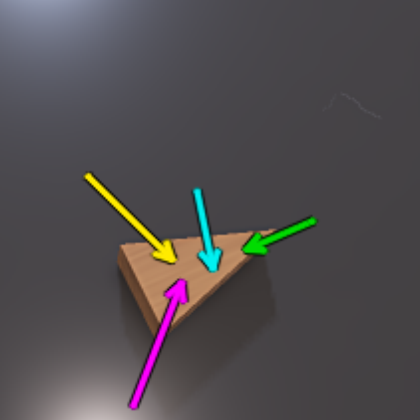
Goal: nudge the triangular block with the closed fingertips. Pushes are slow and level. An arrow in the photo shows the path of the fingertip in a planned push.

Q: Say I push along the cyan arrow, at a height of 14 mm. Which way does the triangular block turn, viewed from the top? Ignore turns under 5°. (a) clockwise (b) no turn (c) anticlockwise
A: a
